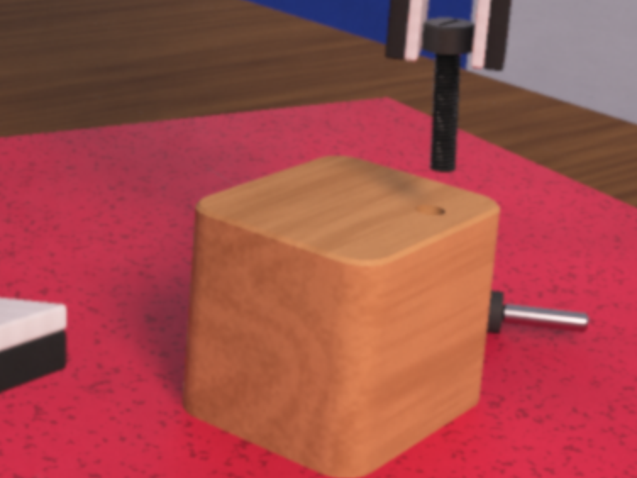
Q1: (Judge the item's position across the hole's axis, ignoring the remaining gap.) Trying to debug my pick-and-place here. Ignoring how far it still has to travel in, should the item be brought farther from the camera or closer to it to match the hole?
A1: Farther

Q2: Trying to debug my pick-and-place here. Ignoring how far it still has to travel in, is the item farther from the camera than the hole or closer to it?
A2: Closer

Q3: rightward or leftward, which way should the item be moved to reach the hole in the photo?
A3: leftward

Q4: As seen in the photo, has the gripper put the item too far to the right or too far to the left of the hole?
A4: It has put it too far to the right.

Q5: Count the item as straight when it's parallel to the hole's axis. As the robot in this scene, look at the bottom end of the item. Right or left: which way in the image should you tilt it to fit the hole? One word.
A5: left

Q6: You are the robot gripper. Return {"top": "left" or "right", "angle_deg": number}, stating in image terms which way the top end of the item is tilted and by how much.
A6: {"top": "left", "angle_deg": 3}

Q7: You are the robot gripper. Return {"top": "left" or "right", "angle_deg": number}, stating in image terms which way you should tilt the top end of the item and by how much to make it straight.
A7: {"top": "right", "angle_deg": 3}
